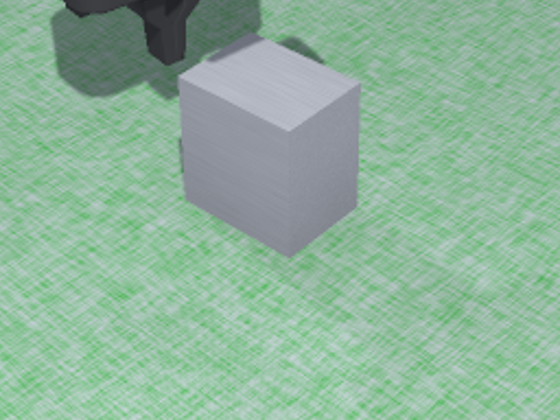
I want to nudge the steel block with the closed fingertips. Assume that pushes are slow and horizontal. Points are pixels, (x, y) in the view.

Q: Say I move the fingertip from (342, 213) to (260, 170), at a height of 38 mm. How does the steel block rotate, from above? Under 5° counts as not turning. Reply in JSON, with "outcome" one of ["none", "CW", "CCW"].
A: {"outcome": "CW"}
